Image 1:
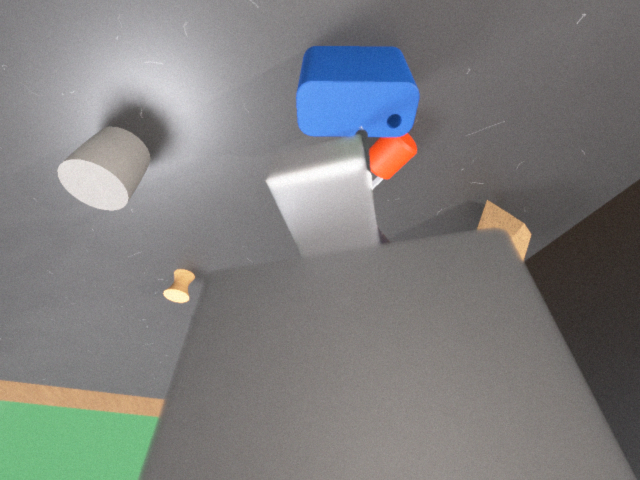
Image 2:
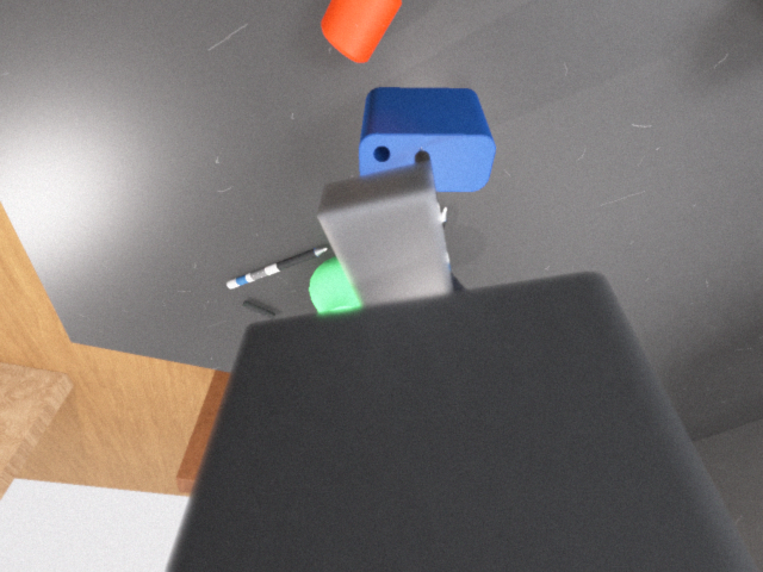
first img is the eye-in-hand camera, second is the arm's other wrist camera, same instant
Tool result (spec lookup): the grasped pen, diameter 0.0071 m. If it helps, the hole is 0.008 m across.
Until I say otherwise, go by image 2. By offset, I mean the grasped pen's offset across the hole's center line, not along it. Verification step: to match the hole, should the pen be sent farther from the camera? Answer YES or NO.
YES
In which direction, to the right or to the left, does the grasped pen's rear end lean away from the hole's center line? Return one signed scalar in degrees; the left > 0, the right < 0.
-2
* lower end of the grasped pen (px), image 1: (360, 127)
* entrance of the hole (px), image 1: (394, 121)
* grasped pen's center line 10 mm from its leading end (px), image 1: (361, 136)
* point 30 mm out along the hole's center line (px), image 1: (402, 151)
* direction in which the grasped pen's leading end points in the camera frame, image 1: [0.06, -0.75, 0.65]
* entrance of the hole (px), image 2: (381, 154)
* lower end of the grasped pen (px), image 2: (420, 147)
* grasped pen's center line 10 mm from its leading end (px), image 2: (422, 158)
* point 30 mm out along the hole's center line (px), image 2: (379, 190)
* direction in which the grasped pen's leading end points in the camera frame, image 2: [-0.01, -0.76, 0.65]
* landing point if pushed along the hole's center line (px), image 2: (420, 147)
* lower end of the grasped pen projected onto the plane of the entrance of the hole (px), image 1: (360, 127)
